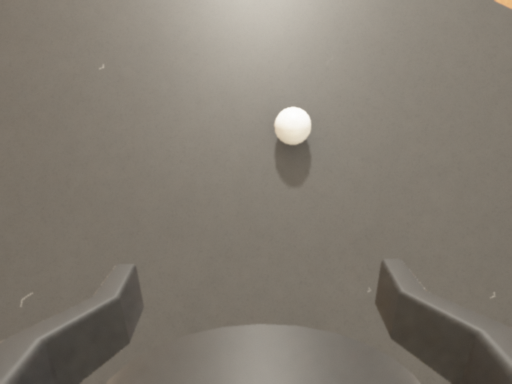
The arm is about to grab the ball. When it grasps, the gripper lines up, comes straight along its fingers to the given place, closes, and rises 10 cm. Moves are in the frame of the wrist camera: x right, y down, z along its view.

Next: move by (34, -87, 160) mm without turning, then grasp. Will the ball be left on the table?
No.
